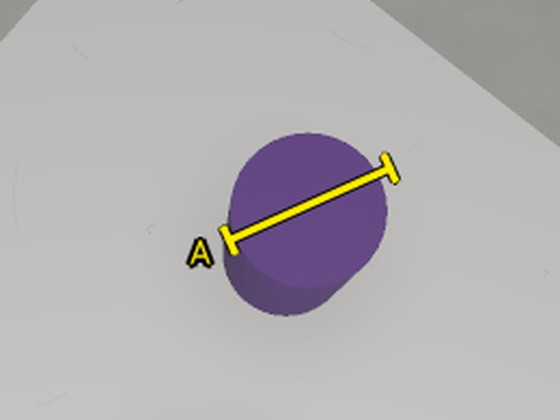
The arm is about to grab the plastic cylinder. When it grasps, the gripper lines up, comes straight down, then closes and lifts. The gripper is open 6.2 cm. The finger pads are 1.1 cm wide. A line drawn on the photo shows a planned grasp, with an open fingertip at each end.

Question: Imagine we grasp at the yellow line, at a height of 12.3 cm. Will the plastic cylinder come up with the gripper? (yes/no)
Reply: no
